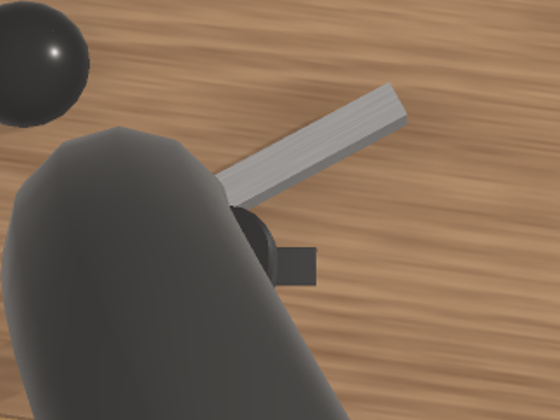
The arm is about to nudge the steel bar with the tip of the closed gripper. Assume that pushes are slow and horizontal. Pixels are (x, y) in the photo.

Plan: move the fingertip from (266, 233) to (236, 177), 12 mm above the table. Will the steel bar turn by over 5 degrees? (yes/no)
yes
